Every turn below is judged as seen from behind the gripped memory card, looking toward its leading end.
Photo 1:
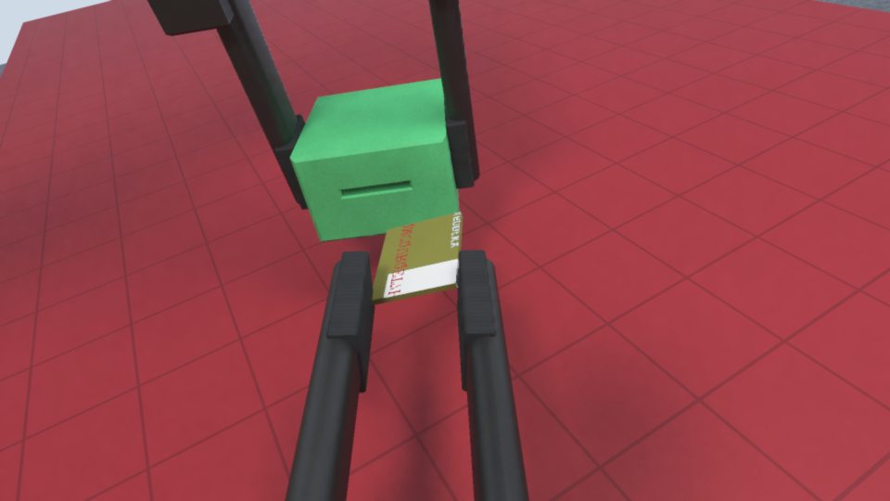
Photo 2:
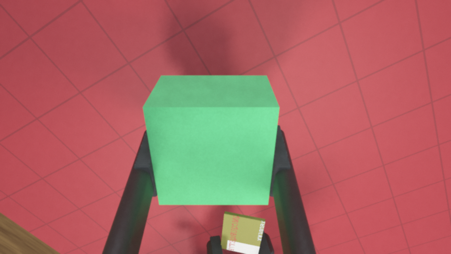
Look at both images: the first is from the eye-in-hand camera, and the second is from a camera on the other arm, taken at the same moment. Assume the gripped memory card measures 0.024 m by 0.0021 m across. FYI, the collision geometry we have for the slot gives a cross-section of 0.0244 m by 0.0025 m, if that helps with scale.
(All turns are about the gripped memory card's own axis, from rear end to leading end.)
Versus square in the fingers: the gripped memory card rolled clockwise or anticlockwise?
Anticlockwise
